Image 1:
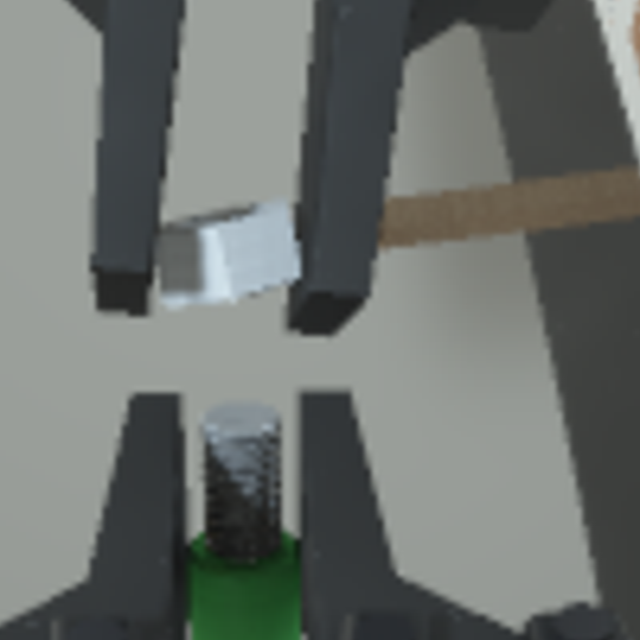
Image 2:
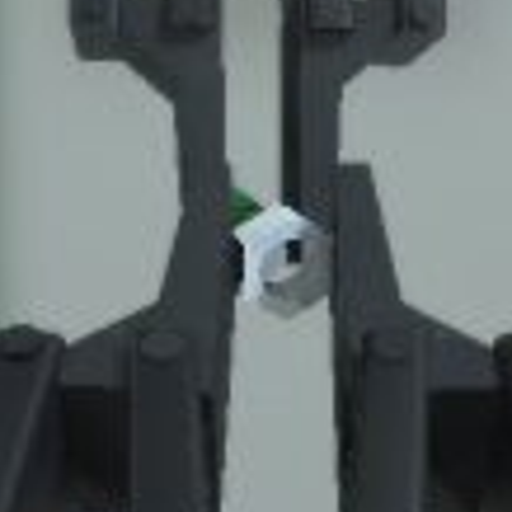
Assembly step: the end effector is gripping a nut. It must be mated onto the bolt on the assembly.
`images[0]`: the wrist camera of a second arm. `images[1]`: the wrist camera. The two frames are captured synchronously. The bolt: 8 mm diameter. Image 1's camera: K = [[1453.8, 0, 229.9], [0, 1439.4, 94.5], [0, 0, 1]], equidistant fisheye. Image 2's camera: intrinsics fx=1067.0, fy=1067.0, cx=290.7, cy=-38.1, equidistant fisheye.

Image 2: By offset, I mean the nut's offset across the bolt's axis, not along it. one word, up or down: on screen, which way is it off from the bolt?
up

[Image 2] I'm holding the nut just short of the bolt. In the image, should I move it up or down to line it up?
down

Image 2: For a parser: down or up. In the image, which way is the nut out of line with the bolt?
up

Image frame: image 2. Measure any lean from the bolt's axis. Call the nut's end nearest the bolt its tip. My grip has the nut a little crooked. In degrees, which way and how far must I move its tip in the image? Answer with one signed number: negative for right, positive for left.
-10.3°

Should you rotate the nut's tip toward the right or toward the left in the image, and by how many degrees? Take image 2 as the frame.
Toward the right, 10.3°

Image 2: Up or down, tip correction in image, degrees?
Down 10.6°

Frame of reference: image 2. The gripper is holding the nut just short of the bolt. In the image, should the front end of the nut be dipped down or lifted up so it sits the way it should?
down

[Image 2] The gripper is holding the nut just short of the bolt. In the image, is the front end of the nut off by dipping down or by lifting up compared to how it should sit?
up
